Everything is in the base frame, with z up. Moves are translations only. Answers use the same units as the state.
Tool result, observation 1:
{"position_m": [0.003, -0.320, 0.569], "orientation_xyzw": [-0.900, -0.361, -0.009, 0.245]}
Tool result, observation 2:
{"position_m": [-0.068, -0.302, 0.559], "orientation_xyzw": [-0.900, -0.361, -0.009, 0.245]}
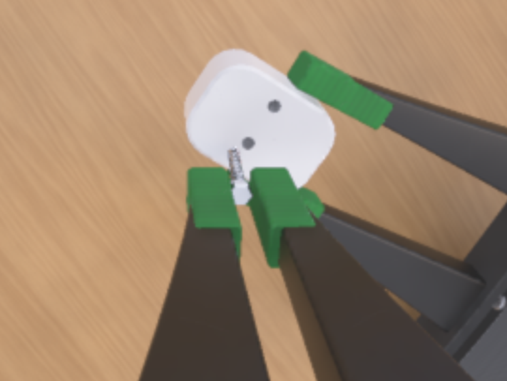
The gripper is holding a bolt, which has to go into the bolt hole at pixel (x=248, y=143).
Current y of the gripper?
-0.302
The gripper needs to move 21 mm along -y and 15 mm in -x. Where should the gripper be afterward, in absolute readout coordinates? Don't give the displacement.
[-0.083, -0.323, 0.559]
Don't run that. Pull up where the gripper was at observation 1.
[0.003, -0.320, 0.569]
